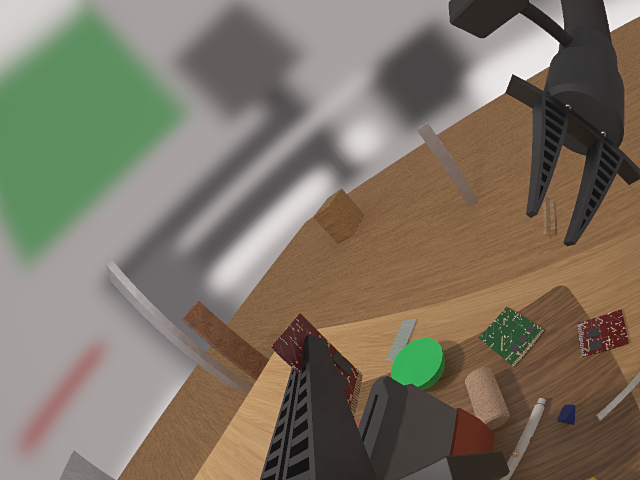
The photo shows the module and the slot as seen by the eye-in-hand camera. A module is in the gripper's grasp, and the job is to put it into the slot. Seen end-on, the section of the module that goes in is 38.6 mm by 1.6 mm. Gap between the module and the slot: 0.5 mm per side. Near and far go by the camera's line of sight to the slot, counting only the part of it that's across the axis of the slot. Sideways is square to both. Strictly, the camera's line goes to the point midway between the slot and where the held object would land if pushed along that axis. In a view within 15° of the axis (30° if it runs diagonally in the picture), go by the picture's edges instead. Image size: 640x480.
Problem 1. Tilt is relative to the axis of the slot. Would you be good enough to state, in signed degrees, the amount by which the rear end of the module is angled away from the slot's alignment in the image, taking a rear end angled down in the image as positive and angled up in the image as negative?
-12°
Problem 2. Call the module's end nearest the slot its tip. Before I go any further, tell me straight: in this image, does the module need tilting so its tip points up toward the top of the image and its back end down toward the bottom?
Yes
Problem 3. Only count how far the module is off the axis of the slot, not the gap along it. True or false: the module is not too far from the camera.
False
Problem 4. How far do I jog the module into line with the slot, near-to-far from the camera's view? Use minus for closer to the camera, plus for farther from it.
-1 mm
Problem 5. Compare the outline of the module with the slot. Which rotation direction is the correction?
Clockwise
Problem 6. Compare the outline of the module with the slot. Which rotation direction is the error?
Counterclockwise
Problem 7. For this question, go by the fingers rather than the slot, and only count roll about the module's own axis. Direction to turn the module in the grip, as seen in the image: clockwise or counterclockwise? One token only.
clockwise
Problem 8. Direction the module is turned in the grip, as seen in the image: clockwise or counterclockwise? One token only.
counterclockwise
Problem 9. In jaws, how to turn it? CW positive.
+7°
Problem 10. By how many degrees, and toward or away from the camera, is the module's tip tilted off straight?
8 degrees, toward the camera.
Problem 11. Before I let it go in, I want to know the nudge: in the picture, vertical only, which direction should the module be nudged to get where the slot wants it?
Down
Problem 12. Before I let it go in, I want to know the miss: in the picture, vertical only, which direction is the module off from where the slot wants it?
Up
